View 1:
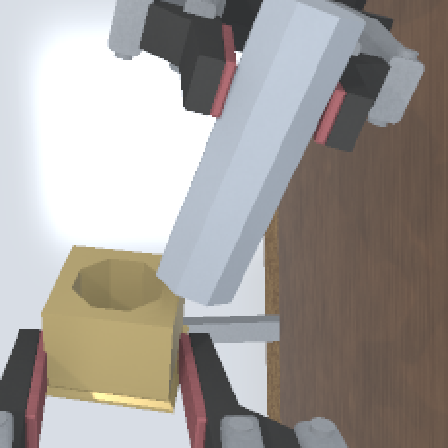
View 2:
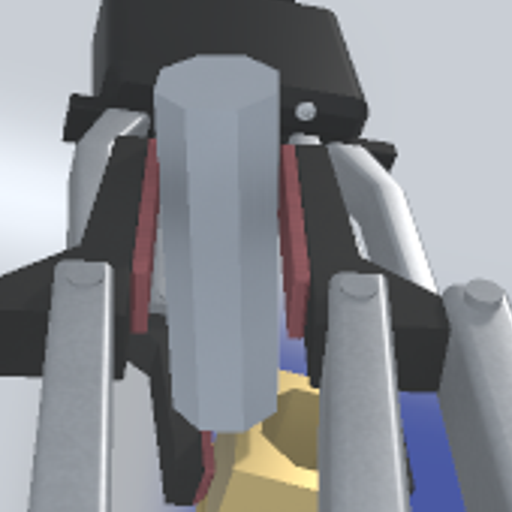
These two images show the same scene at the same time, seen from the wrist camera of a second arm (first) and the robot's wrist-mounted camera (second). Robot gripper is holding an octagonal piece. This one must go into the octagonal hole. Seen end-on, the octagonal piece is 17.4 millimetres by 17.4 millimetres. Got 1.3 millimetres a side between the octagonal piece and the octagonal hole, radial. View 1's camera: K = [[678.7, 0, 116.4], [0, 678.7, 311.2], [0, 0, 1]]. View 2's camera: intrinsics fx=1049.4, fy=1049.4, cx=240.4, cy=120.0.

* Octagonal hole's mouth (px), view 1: x=118, y=283
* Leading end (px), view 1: x=195, y=280
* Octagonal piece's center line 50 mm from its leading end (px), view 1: x=293, y=56
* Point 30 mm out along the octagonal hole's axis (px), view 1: x=119, y=159
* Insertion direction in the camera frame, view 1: [0.00, 0.81, 0.59]
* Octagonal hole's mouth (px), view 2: x=317, y=430
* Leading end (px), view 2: x=226, y=394
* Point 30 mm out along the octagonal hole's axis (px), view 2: x=373, y=290
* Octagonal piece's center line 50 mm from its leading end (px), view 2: x=218, y=138
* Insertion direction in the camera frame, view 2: [-0.27, 0.87, 0.40]
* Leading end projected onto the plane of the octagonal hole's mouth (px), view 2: x=222, y=406
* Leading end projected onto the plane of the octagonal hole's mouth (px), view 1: x=194, y=291
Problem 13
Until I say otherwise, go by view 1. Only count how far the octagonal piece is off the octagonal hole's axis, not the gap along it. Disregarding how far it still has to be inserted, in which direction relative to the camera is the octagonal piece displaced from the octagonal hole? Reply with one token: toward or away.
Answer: toward
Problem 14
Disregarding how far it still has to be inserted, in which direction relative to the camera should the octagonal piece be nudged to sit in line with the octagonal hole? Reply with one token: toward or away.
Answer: away
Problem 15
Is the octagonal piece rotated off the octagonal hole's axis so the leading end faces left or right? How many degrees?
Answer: Left, 17 degrees
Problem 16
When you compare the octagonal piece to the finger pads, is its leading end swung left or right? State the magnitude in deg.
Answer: Left, 5 degrees
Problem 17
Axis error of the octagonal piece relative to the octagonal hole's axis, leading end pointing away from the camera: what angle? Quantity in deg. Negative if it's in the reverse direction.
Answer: -3
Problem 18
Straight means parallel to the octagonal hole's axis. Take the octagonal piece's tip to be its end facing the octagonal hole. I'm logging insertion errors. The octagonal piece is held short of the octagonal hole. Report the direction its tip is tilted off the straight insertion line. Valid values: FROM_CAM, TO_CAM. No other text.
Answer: TO_CAM
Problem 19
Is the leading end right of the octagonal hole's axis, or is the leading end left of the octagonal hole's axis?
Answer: Right
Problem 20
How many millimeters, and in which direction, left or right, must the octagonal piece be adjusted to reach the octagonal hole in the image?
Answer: 17.0 mm, left
